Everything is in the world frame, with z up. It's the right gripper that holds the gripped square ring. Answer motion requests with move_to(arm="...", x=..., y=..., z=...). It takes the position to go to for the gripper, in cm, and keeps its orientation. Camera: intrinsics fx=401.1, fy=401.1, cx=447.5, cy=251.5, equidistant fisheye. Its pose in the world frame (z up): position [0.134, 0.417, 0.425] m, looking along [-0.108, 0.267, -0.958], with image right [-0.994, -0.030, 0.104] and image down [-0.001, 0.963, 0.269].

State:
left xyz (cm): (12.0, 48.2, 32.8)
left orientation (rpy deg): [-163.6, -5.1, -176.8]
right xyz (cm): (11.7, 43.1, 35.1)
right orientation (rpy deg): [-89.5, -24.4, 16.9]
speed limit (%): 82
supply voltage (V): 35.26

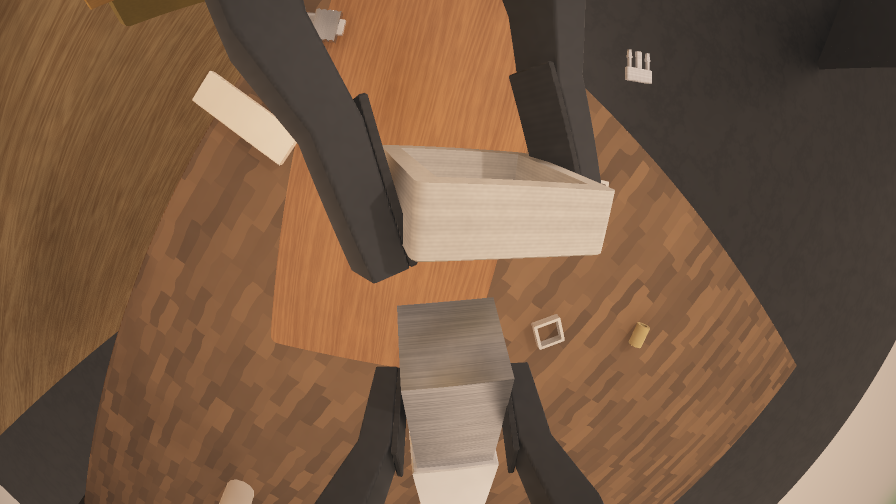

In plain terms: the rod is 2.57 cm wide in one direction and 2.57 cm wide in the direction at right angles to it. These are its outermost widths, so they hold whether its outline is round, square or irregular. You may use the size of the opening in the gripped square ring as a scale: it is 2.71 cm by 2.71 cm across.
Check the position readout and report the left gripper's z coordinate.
32.8 cm

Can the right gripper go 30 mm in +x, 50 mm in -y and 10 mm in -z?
move_to(arm="right", x=14.7, y=38.1, z=34.1)
